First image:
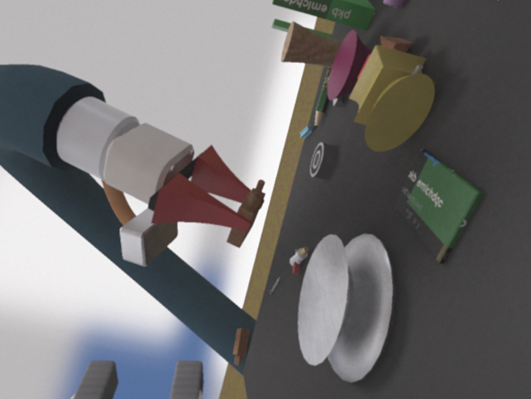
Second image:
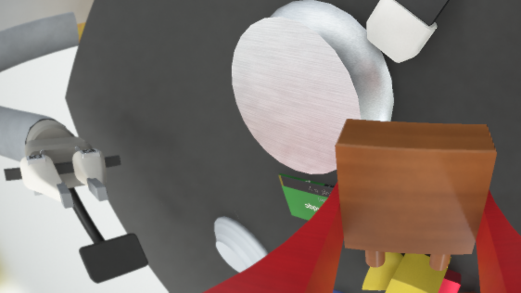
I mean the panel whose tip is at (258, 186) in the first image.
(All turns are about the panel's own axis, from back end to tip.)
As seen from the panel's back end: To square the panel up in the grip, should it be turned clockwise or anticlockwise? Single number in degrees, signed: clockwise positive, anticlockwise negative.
0
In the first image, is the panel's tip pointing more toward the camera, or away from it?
toward
